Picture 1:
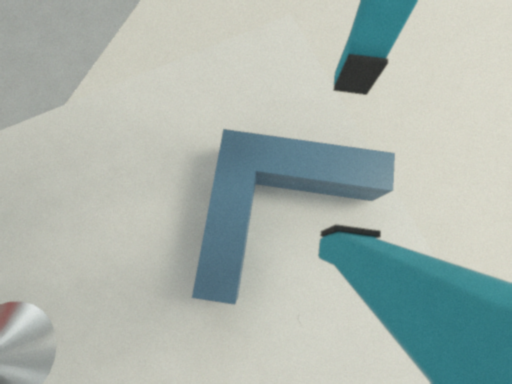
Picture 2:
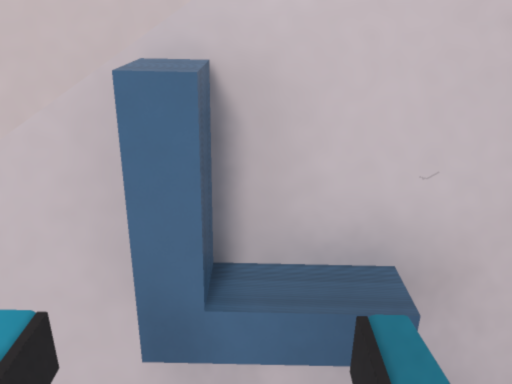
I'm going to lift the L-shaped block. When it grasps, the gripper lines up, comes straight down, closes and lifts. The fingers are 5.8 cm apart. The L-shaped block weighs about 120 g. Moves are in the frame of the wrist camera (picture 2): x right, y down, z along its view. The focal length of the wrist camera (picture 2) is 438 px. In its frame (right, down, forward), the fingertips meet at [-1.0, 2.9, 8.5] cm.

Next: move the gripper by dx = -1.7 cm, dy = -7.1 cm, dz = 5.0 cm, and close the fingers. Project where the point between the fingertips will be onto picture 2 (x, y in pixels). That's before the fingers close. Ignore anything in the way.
[168, 57]

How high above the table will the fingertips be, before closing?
1.3 cm

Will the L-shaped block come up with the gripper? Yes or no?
Yes
